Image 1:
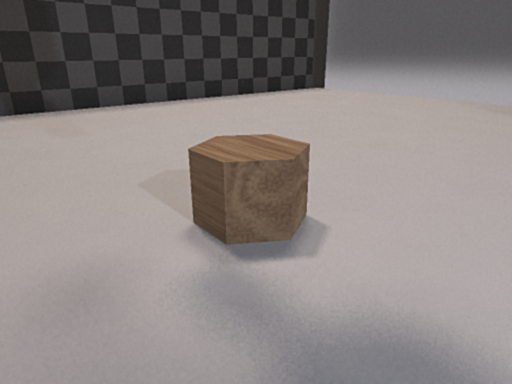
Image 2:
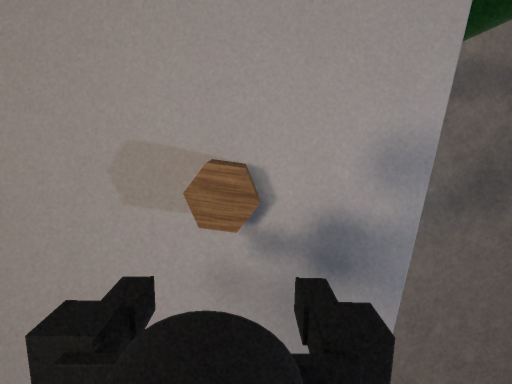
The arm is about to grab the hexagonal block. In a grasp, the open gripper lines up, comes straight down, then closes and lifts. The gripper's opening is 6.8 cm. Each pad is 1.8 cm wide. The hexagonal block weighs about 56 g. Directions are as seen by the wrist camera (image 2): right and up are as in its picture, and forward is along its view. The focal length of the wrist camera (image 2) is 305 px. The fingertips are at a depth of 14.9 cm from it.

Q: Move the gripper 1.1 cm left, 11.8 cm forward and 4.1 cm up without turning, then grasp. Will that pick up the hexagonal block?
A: Yes
